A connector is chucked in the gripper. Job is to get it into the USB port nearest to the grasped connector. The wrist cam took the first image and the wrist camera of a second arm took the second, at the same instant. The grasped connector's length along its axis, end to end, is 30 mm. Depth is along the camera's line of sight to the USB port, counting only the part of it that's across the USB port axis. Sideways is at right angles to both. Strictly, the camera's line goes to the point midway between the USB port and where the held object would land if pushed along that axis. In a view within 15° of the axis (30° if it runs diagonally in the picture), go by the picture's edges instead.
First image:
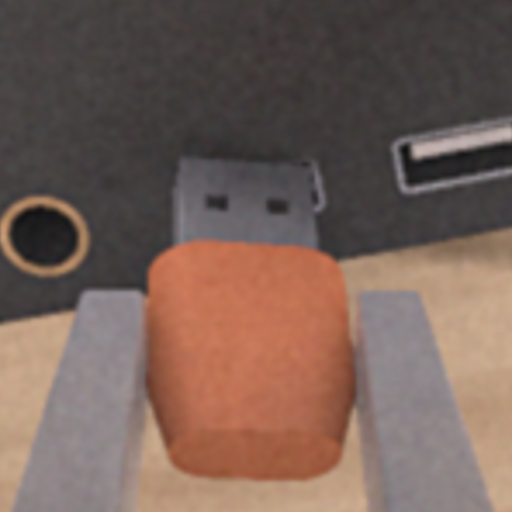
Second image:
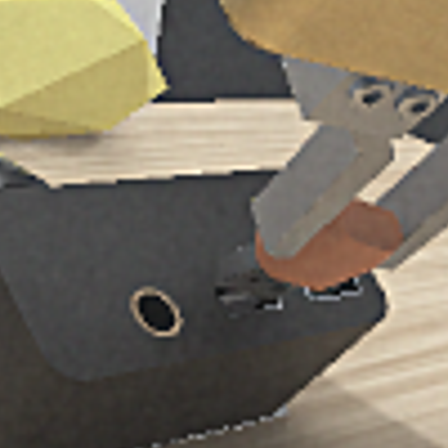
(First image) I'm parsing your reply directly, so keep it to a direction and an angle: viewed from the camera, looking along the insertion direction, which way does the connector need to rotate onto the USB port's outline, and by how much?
counterclockwise 20°
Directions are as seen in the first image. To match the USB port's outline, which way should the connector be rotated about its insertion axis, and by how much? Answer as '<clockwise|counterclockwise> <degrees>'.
counterclockwise 20
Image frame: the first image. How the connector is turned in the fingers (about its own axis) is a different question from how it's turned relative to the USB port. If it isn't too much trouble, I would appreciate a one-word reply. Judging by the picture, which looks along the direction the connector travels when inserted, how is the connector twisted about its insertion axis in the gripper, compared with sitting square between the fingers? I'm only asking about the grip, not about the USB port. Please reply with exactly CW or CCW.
CW
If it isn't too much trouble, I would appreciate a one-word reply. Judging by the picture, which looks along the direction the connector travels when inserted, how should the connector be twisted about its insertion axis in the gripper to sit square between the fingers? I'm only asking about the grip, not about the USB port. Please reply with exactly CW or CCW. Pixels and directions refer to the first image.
CCW
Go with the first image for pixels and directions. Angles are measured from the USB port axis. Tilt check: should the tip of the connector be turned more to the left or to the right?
right
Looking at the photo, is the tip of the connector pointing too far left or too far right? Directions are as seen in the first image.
It's pointing too far left.
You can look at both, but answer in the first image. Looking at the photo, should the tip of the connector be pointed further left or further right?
It should be pointed further right.
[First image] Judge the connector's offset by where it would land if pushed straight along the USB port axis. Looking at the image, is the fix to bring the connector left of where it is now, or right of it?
The fix is to bring it right.
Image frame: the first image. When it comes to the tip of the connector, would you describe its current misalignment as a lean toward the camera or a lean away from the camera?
Toward
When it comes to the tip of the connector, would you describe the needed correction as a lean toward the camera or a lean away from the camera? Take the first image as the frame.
Away
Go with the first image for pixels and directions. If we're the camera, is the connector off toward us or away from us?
toward us
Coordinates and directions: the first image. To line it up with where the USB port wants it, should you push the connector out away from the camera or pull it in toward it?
Push out
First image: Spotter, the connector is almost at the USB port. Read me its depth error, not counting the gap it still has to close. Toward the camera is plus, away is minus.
+2.5 mm
